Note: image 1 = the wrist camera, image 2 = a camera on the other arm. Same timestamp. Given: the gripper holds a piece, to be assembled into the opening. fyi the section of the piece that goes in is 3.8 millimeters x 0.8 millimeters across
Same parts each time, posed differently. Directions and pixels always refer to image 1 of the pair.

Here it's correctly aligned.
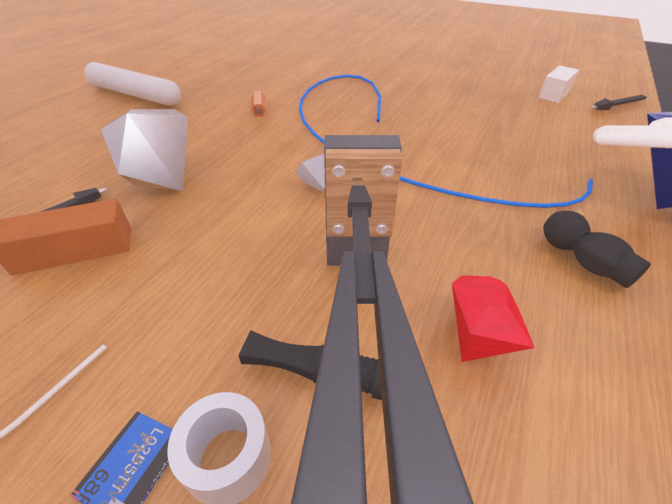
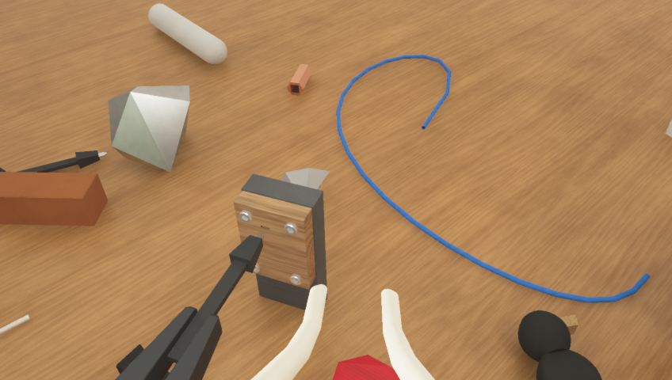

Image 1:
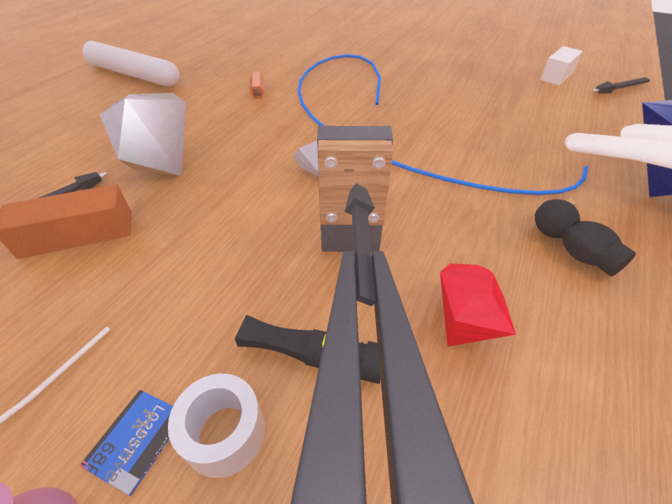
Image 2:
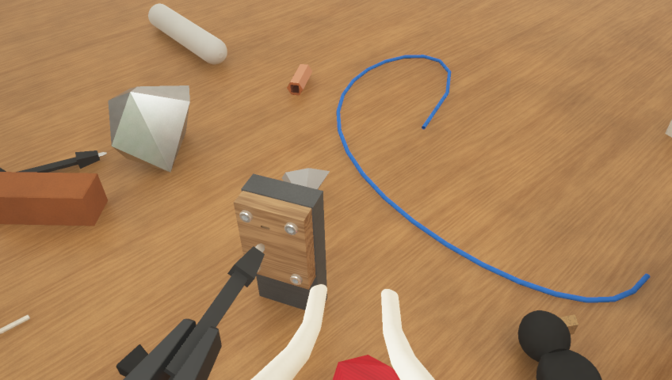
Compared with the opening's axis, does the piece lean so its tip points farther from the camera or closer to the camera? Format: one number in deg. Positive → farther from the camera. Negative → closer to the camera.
3
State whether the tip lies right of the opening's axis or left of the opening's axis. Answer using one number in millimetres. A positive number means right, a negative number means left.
3.4
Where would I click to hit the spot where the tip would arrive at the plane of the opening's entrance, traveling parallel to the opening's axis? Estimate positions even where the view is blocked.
(357, 170)
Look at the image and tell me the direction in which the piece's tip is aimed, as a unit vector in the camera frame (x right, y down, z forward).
[0.00, -0.70, 0.72]

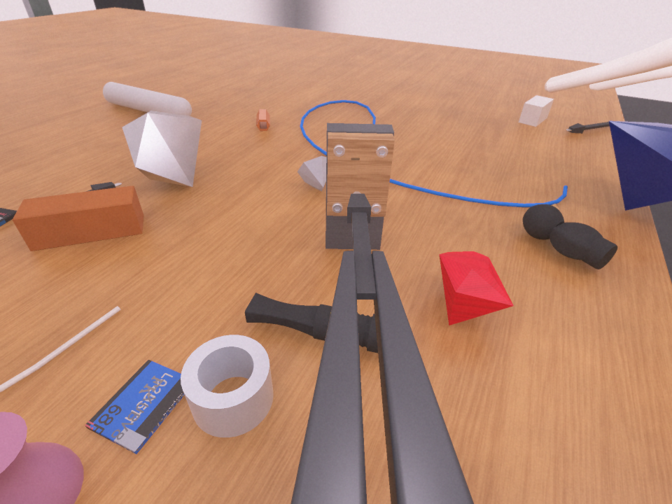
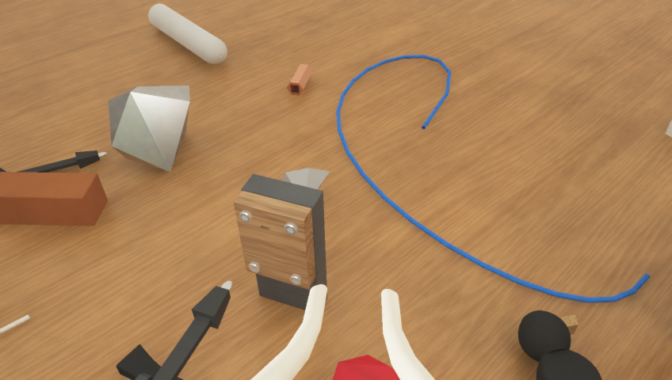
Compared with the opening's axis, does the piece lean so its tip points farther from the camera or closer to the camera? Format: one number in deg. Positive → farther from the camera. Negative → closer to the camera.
0
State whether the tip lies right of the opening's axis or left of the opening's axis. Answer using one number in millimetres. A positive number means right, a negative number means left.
-0.7
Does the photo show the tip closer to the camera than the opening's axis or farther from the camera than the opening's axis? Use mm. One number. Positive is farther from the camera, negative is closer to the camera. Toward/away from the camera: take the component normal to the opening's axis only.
1.6
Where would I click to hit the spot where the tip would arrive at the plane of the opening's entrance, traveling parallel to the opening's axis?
(354, 162)
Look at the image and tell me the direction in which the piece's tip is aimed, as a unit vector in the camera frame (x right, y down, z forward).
[0.00, -0.62, 0.78]

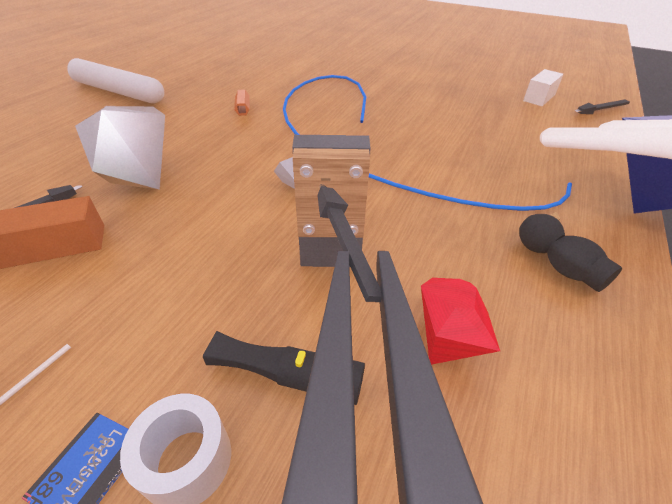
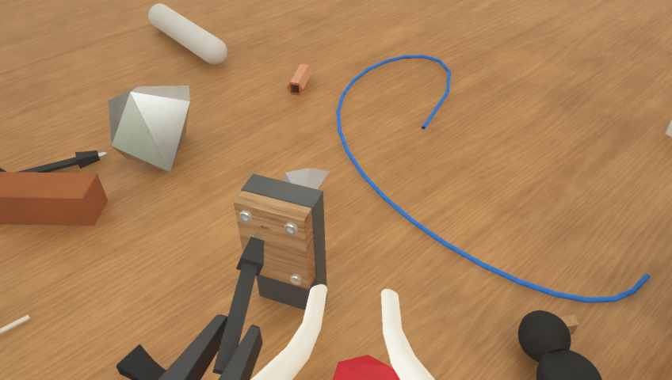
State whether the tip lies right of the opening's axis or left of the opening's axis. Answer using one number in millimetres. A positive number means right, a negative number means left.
-1.5
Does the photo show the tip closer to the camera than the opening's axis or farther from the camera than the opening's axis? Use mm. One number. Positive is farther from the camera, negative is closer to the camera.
0.6
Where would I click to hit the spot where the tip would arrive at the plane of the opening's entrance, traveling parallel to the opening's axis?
(322, 180)
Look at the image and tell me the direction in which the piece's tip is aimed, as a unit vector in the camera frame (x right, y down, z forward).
[-0.28, -0.67, 0.68]

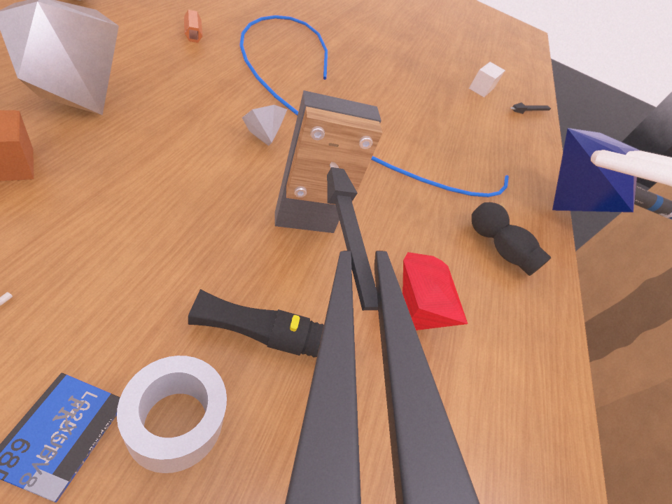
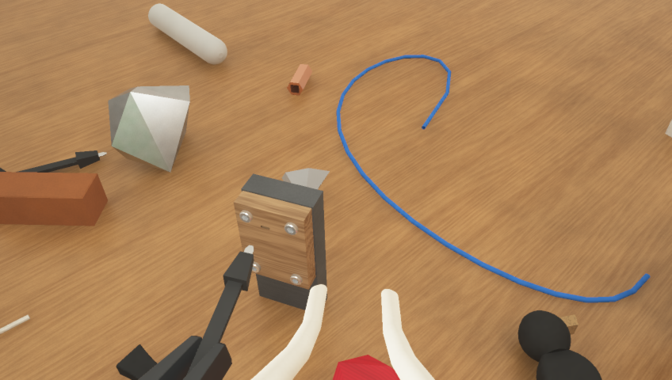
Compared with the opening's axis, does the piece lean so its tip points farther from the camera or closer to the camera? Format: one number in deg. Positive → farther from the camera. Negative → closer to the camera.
-8
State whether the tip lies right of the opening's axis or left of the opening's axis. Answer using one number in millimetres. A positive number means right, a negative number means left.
-1.3
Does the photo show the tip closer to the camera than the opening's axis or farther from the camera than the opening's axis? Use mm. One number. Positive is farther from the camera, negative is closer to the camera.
0.3
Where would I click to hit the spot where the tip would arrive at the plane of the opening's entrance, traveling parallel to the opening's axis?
(330, 146)
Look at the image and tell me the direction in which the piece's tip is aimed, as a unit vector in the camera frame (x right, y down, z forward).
[-0.20, -0.84, 0.50]
